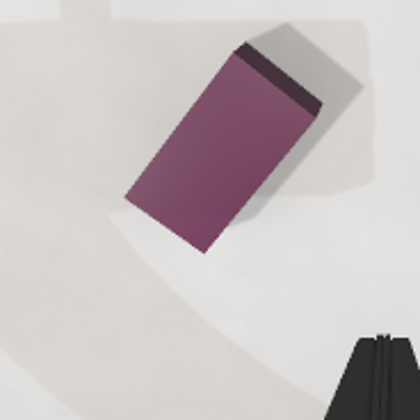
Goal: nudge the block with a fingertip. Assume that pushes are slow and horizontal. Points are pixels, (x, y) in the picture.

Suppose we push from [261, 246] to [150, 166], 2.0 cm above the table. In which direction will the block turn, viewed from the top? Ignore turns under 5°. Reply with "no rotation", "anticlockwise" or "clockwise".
clockwise

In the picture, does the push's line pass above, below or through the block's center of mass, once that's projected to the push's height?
Below it

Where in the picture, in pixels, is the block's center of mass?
[224, 149]

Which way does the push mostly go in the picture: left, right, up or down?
left
